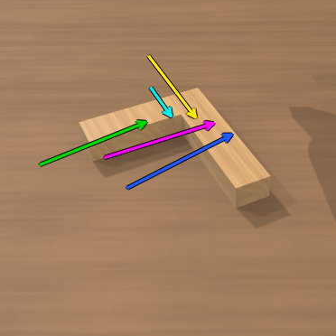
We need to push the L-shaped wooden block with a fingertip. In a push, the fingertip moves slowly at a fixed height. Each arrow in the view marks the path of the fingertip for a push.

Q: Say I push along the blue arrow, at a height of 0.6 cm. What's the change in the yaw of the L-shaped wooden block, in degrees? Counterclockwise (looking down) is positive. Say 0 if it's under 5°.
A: 29
